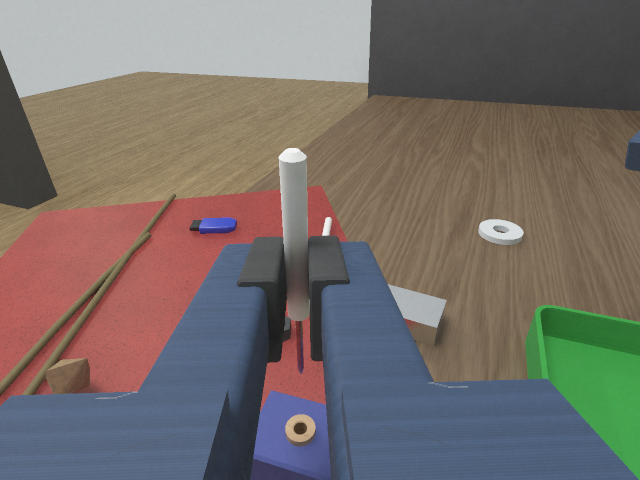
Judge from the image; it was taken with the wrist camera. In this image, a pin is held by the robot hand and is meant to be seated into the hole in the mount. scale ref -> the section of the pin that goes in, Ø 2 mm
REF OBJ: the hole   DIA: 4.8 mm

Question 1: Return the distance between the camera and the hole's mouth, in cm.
16.0 cm
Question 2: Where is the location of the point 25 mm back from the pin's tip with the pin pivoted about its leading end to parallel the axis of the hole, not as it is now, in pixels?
(297, 314)
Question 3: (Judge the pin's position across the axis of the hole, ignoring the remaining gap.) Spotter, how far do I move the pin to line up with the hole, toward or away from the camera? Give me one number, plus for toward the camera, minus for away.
-2.2 mm
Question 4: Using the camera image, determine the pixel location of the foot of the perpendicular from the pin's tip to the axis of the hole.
(295, 369)
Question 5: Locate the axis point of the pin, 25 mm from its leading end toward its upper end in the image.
(298, 315)
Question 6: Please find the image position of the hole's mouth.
(300, 427)
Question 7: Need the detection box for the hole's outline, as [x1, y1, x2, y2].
[293, 421, 307, 433]
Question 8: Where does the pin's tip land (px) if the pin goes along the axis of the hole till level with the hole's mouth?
(305, 432)
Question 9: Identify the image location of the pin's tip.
(301, 373)
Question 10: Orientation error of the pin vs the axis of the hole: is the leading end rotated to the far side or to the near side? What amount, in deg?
far side, 2°
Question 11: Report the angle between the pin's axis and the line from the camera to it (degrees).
39°
